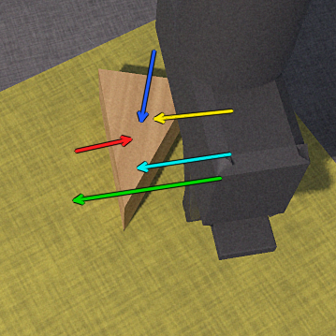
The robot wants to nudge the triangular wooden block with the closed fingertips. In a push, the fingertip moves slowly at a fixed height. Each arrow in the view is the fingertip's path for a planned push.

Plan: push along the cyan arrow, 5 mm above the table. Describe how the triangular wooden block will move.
It slides, and turns clockwise by about 25° (seen from above).
